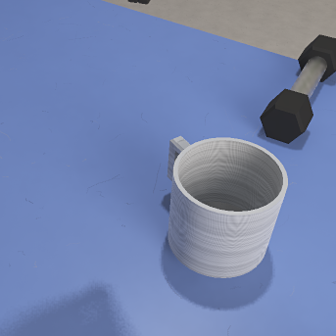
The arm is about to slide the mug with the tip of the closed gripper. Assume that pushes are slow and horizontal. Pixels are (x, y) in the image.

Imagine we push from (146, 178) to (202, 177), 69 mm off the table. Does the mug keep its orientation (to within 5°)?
Yes.

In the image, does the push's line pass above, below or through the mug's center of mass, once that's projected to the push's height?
Through it

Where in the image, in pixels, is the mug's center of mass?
(217, 209)

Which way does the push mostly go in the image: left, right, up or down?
right
